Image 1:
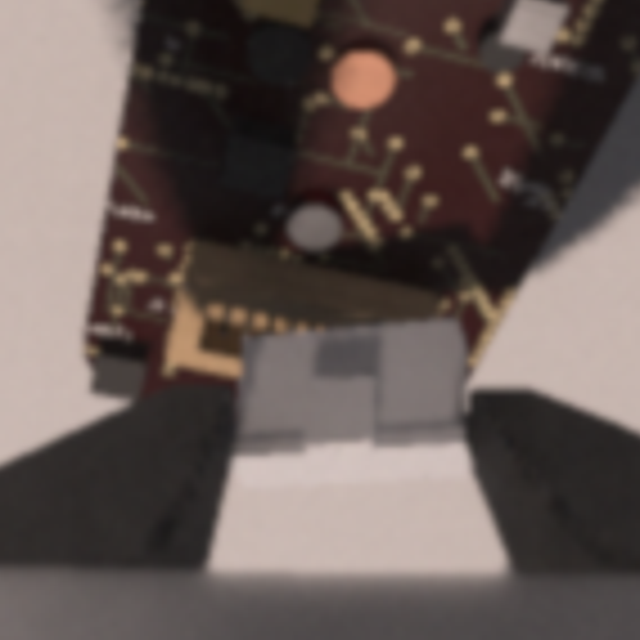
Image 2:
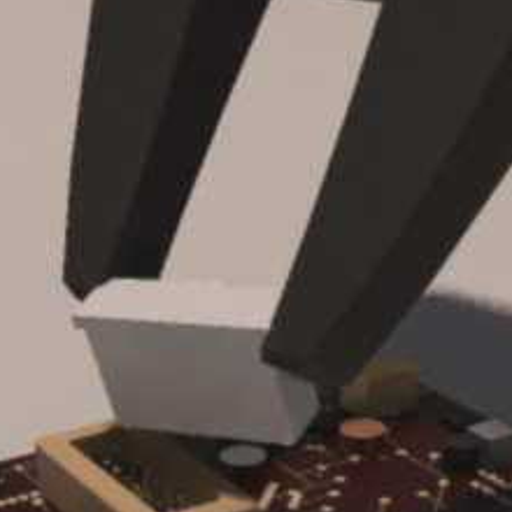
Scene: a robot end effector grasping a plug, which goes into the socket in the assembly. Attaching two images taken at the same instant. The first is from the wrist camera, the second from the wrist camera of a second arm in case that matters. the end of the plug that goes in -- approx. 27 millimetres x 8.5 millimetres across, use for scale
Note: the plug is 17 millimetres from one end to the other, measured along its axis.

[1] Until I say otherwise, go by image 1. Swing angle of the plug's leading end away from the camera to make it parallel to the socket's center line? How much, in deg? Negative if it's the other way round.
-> 15.0
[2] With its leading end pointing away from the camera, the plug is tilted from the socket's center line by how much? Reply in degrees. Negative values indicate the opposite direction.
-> -15.0
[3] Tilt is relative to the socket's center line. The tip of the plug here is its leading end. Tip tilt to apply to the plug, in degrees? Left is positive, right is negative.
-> +2.2°
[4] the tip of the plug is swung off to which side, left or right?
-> right
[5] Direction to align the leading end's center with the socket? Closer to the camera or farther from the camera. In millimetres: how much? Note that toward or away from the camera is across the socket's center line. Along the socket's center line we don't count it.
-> 7.6 mm farther
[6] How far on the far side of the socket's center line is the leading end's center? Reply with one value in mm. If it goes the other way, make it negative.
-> -7.6
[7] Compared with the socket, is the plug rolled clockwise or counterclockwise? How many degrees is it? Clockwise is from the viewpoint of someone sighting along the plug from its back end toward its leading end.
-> 29.9° counterclockwise
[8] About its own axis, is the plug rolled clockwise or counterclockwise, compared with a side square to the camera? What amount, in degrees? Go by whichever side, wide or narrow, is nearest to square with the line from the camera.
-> 14.2° counterclockwise
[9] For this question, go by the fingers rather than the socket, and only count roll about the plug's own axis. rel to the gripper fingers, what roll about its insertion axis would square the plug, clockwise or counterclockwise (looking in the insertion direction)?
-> clockwise
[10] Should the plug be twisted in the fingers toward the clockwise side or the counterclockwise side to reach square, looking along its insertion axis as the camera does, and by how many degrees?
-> the clockwise side, 14.9 degrees
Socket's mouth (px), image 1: (301, 348)
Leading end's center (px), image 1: (354, 344)
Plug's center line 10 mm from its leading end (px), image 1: (351, 414)
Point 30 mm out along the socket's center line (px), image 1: (295, 528)
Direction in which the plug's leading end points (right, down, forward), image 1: [0.06, -0.88, 0.46]
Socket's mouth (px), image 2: (141, 469)
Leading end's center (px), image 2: (216, 417)
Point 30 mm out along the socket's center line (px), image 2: (125, 243)
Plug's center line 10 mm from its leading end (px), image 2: (197, 351)
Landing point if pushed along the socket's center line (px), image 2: (218, 465)
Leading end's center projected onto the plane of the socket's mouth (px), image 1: (354, 307)
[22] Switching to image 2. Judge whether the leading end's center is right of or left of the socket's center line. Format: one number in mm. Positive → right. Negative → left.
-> 10.2
